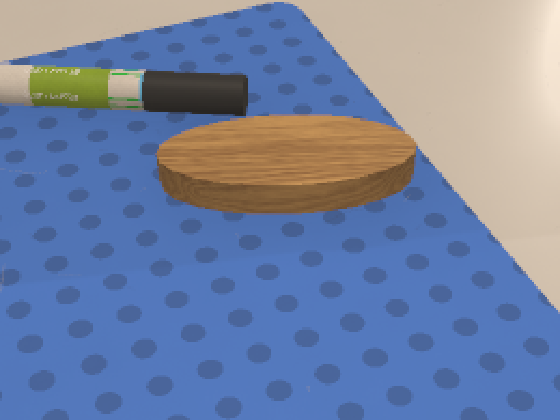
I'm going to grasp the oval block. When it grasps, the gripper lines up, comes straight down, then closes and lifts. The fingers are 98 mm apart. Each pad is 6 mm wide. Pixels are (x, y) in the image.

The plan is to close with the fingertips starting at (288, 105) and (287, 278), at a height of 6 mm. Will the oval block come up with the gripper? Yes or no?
Yes
